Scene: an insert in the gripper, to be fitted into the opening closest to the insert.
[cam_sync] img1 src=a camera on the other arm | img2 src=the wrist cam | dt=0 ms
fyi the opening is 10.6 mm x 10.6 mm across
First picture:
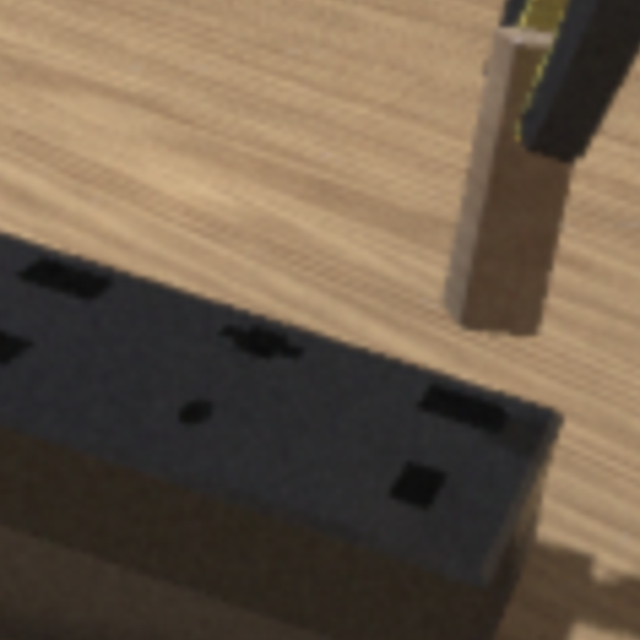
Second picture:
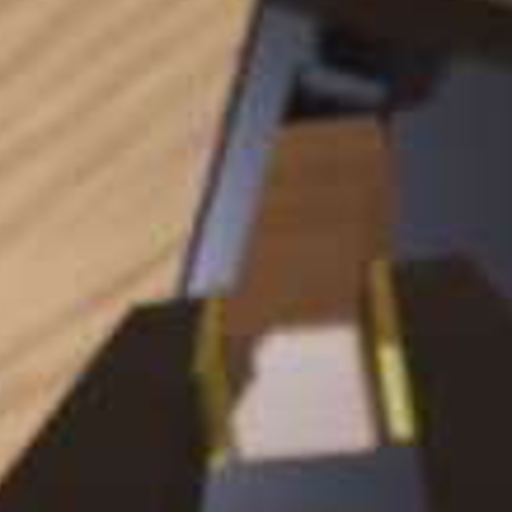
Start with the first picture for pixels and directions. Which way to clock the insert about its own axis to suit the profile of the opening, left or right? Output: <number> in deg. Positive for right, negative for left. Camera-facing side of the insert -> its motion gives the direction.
-24
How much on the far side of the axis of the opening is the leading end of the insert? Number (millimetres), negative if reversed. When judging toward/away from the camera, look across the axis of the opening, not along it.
-0.1
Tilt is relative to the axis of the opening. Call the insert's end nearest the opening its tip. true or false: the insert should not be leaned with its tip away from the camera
false
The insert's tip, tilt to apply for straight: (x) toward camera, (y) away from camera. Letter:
y
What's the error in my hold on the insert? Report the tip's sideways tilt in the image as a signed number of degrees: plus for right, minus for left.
4°
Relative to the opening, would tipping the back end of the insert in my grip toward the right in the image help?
Yes
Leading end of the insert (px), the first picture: (488, 322)
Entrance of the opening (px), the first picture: (463, 407)
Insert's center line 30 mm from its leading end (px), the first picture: (536, 83)
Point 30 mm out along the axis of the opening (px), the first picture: (528, 181)
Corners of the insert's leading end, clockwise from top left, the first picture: (443, 306), (515, 315), (535, 337), (461, 329)
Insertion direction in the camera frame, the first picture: [-0.23, 0.92, 0.32]
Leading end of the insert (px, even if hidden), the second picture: (334, 168)
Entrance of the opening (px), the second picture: (333, 124)
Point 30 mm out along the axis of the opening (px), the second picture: (331, 256)
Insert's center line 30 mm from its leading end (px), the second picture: (303, 349)
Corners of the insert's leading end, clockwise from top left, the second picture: (278, 128), (375, 118), (390, 208), (294, 218)
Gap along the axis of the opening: 11.6 mm
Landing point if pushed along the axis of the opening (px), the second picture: (335, 124)
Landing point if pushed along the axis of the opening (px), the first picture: (464, 408)
